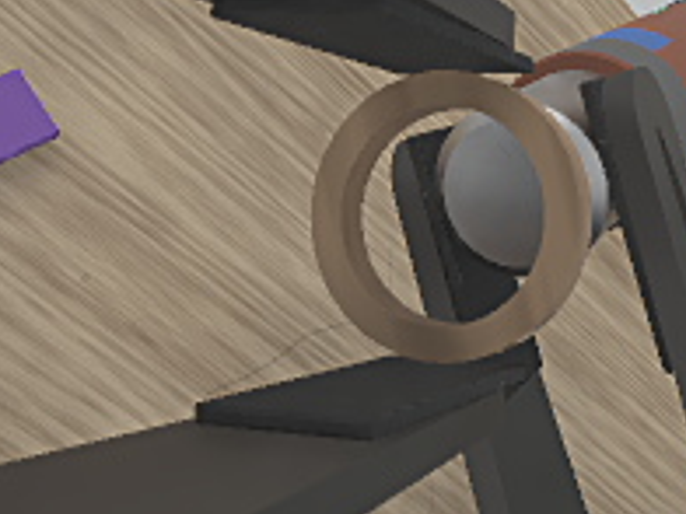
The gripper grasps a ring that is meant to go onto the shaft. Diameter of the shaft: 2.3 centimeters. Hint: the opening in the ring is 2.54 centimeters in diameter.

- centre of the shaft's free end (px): (513, 194)
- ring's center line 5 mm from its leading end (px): (440, 215)
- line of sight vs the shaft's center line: 25°
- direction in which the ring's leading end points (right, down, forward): [0.31, 0.04, 0.95]
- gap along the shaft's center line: 7.4 mm
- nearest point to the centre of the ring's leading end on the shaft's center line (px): (492, 210)
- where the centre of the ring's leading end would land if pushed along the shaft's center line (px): (480, 200)

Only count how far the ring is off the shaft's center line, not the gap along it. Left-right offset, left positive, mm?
4.4 mm

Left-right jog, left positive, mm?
-4.4 mm

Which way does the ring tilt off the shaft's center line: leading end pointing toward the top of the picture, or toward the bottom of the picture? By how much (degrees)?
down, 16°

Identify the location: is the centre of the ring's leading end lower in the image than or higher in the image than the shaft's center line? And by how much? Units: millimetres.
lower, 1.1 mm
